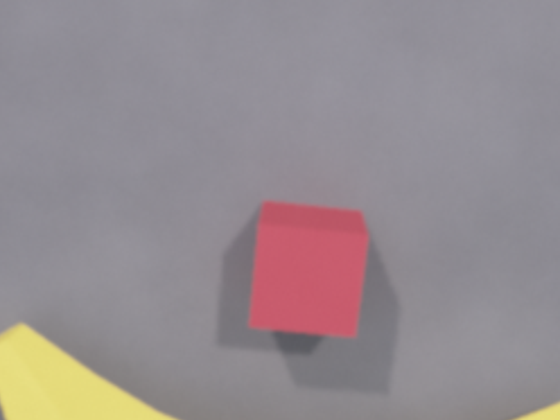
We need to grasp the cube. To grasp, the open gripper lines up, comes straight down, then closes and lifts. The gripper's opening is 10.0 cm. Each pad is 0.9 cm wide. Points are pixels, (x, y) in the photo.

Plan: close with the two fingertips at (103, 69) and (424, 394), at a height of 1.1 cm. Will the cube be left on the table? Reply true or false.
false
